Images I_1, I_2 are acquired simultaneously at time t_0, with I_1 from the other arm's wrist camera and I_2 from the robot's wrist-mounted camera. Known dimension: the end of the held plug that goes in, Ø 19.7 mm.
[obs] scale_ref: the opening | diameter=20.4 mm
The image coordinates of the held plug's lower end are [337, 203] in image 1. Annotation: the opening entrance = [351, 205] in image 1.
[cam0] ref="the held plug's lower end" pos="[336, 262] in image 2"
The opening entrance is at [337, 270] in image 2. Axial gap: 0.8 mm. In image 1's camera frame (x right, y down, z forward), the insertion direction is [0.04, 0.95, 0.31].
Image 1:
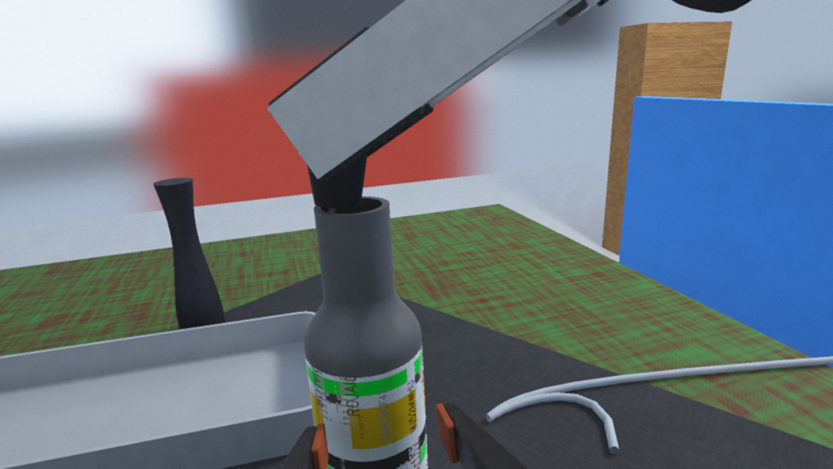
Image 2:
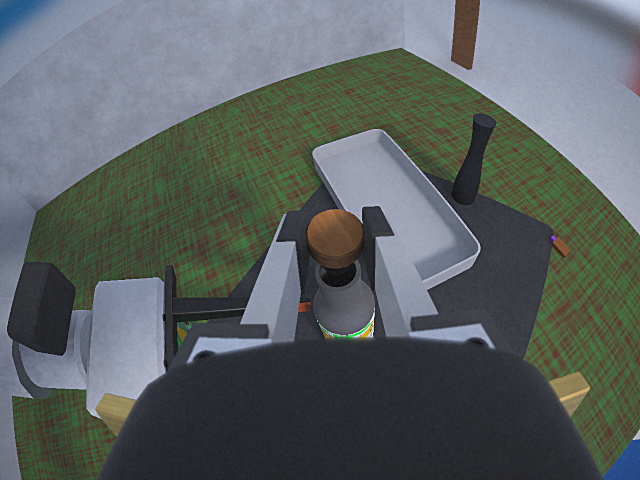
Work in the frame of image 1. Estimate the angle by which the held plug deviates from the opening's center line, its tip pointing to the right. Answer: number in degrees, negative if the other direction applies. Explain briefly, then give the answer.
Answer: Tip at [337, 203]
10 mm back along its center line: [337, 173]
If it were straight, that would be at [335, 173]
The difference has a component of 2.1 px to the right
At about 3.09 px/mm, that's 2.1 / 3.09 = 0.7 mm
Its rear end leans asin(0.7 / 10) = 4° that way, so its tip points to the left
Final answer: -4

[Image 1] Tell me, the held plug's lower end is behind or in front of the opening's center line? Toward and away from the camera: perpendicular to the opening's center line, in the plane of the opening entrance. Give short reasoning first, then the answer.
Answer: Image 1: tip at [337, 203], opening at [351, 205]
Image 2: tip at [336, 262], opening at [337, 270]
Let g be the gap along the axis, d the offset away from image 1's camera, and s the offset to the right in image 1
s ≈ -4.5 mm
In image 1 it looks 1.0 mm out along the axis: 0.97 g + 0.25 d = 1.0
In image 2 it looks 0.2 mm across the axis (right is positive): 0.99 d + 0.15 s = 0.2
Solving: g = 0.8 mm, d = 0.9 mm
Final answer: behind

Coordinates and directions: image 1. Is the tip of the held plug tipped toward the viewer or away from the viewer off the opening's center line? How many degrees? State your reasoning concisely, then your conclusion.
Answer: If it were straight, the held plug would be seen about 76° from end-on
It's seen about 79° from end-on
Its rear end leans 79 - 76 = 3° away from the viewer, so its tip points toward the viewer
Final answer: toward, 3°

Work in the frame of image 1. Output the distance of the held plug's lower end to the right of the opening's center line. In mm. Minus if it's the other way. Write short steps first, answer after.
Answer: Tip at [337, 203], opening at [351, 205]
Gap along the axis ≈ 0.8 mm
Pushed straight in, it lands at [338, 205]
Its miss has a component of 13.7 px to the left
Scale that way ≈ 3.03 px/mm
Offset = 13.7 / 3.03 = 4.5 mm
Final answer: -4.5
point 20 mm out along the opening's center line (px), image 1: [346, 144]
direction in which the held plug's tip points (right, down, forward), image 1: [-0.01, 0.97, 0.26]
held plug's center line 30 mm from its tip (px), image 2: [335, 232]
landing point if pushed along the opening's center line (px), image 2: [336, 263]
